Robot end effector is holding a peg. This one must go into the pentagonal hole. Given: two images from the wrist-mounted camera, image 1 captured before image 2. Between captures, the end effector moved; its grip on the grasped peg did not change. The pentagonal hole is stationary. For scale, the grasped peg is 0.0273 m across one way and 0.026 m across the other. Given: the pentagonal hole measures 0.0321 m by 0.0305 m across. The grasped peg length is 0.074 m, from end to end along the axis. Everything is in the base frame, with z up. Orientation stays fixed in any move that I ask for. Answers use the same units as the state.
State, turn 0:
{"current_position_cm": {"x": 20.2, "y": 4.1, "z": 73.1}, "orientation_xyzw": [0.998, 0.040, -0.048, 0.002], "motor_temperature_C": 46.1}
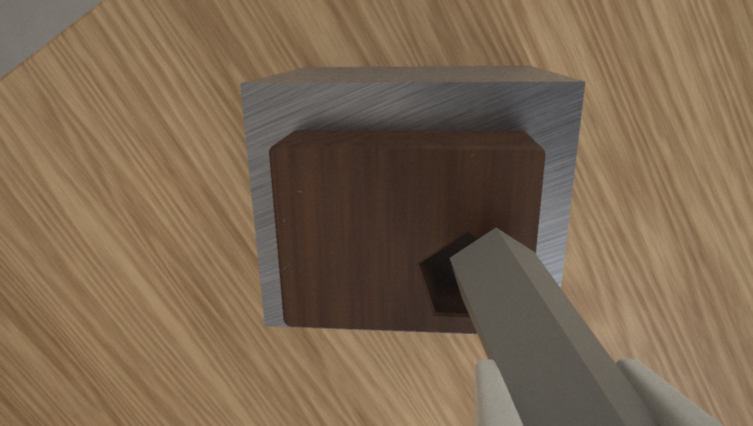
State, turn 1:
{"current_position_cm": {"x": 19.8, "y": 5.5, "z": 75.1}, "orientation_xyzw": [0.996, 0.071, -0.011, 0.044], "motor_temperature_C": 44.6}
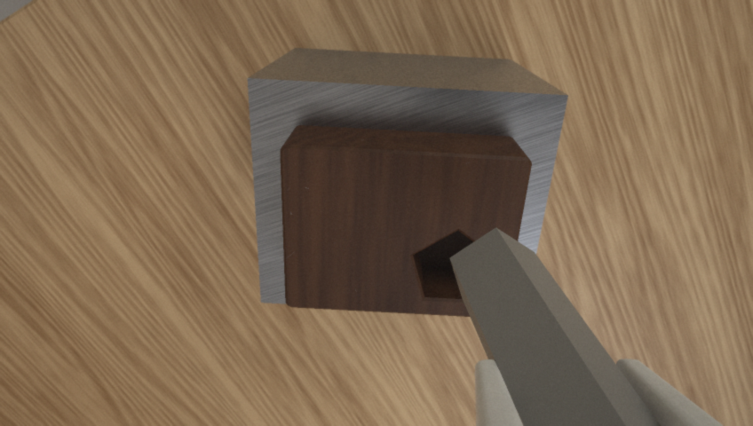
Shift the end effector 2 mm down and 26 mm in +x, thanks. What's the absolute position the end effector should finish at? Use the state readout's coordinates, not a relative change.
{"x": 22.4, "y": 5.5, "z": 74.9}
